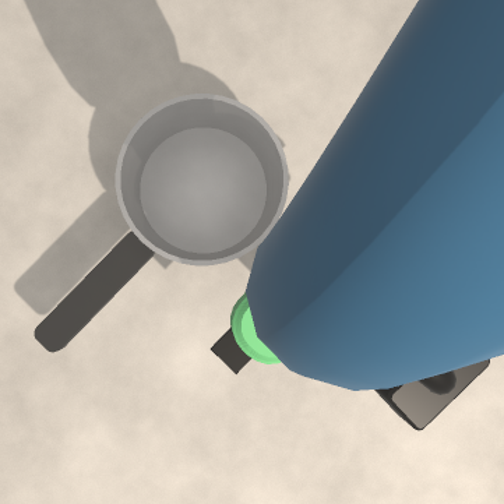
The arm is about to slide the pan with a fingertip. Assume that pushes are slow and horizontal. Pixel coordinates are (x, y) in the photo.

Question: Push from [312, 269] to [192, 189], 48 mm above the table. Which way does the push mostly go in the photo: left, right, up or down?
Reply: left

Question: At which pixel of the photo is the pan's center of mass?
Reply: [196, 193]

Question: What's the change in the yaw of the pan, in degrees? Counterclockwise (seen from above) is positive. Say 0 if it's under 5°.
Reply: 0
